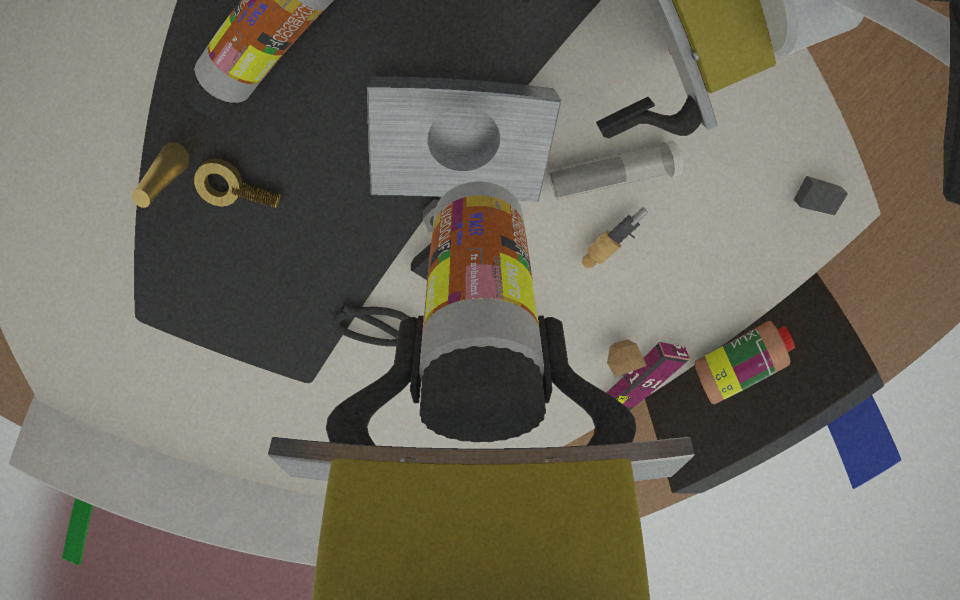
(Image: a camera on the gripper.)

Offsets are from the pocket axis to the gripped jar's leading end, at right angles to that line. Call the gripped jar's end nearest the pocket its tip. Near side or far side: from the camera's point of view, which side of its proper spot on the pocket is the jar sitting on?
Far side

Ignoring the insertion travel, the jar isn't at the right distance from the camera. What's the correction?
Bring it closer to the camera.

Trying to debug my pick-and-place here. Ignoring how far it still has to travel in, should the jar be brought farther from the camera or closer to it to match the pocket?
Closer

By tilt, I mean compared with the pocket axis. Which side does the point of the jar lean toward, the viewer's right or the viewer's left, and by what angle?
The viewer's right, 3°

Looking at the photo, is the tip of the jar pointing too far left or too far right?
It's pointing too far right.

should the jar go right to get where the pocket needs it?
no

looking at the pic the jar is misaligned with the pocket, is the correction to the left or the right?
to the left

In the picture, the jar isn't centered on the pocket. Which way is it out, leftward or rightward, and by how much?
Rightward, 3 mm
